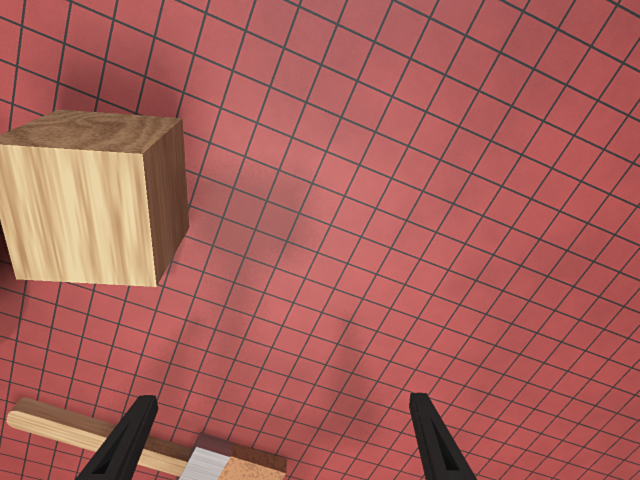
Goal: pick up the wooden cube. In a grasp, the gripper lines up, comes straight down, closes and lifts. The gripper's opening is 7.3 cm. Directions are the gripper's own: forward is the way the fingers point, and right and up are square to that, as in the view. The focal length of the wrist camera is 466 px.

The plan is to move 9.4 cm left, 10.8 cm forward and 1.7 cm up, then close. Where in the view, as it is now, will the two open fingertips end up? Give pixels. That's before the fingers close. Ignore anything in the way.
(22, 203) and (175, 202)

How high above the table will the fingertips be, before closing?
3.7 cm

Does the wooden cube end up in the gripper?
Yes.
